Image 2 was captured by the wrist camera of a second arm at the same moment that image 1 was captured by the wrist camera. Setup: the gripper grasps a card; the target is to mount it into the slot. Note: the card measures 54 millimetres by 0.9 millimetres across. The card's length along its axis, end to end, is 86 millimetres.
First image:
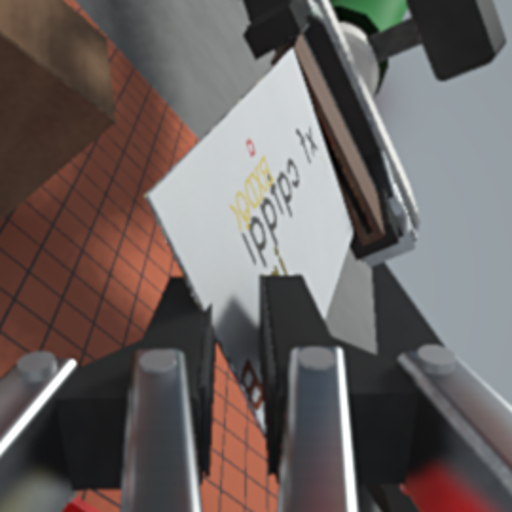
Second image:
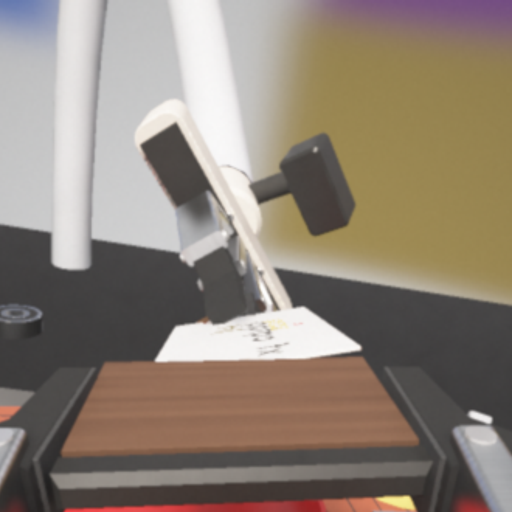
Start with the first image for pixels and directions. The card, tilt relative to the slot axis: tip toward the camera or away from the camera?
toward

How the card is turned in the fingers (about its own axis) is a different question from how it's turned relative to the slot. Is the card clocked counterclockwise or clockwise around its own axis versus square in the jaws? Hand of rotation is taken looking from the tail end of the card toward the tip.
counterclockwise

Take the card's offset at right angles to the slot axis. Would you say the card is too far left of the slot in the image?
Yes

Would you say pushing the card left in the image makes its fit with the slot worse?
Yes

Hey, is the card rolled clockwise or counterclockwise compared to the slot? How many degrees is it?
8° clockwise

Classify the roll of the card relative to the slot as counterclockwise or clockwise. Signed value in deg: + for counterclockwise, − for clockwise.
-8

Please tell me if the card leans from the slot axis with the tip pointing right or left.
right

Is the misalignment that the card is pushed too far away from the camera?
No

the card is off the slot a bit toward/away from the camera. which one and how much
toward, 3.8 mm
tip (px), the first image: [323, 146]
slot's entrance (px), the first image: [331, 155]
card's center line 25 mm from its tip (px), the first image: [303, 185]
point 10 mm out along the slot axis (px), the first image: [331, 166]
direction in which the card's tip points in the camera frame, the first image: [0.30, -0.55, 0.78]
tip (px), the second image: [252, 365]
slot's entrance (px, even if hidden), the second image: [235, 373]
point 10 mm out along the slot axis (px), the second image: [234, 356]
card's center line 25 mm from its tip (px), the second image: [247, 345]
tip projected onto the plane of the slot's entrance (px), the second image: [254, 373]
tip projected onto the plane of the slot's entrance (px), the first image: [324, 141]
